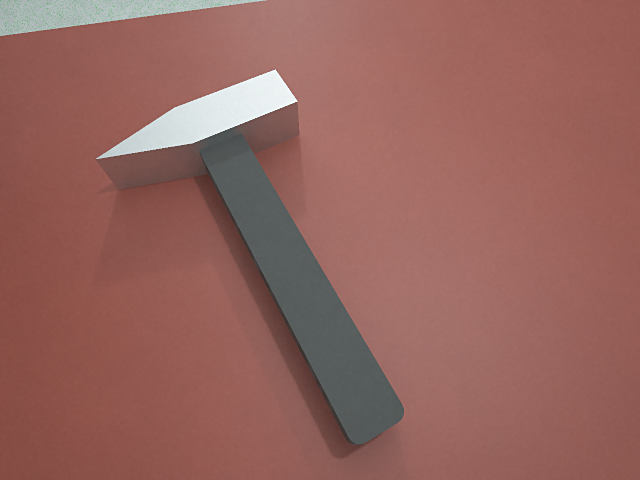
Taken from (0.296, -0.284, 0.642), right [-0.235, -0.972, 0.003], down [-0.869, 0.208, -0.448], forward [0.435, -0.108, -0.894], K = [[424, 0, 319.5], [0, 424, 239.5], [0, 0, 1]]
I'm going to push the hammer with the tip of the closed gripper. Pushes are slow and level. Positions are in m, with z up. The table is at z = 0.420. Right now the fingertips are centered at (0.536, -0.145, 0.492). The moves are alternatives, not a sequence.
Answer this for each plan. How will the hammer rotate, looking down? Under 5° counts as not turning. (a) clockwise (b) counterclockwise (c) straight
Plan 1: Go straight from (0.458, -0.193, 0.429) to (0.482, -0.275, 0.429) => a
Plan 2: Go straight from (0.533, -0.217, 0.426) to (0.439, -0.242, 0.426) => b
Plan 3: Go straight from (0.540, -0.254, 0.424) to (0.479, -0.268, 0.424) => c
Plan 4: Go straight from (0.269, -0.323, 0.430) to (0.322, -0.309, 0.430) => c
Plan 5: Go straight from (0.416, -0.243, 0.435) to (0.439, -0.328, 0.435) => b
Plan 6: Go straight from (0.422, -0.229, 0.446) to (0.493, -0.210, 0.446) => a
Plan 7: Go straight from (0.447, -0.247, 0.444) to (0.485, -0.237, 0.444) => a
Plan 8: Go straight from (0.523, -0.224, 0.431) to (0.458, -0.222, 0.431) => b
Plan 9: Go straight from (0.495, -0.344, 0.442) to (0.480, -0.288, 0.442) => c
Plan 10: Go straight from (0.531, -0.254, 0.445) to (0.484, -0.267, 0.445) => c
